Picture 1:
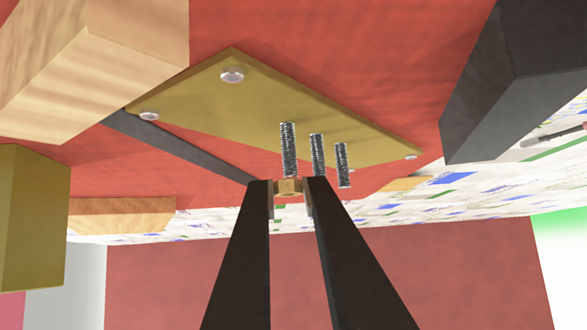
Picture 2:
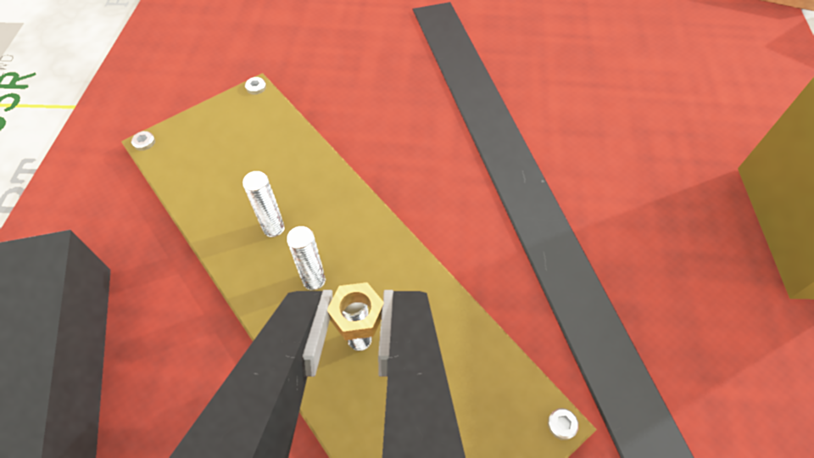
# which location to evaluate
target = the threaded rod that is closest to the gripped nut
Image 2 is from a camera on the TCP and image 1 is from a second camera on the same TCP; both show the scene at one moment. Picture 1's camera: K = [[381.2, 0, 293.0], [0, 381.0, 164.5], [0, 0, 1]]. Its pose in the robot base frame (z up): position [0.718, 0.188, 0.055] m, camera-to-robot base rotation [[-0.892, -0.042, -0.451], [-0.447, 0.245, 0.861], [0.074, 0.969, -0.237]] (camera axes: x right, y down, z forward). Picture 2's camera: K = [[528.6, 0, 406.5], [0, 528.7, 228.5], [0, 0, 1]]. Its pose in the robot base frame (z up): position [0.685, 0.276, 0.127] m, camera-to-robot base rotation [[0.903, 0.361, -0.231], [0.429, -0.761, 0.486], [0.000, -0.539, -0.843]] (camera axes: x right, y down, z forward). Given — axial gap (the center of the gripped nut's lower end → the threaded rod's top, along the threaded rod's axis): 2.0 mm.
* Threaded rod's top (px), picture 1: x=291, y=177
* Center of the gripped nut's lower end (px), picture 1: x=287, y=180
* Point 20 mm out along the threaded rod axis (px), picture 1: x=295, y=231
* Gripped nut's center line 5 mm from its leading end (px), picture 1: x=288, y=194
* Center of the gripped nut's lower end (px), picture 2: x=357, y=316
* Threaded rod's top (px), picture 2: x=352, y=302
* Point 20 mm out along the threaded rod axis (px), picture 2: x=342, y=254
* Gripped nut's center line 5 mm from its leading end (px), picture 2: x=355, y=306
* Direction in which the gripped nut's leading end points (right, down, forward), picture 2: [-0.01, 0.54, 0.84]
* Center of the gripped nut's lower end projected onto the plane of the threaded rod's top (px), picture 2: x=358, y=320
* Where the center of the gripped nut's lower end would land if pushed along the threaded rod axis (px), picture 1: x=287, y=175

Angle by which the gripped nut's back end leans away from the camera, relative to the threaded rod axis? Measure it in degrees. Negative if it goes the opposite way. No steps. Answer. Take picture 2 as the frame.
0

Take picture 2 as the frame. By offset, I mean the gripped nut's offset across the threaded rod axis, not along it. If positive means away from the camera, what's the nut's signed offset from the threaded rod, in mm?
-4.4 mm

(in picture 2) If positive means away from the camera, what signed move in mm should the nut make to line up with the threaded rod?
+4.4 mm

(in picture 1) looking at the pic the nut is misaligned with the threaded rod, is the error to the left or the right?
to the left
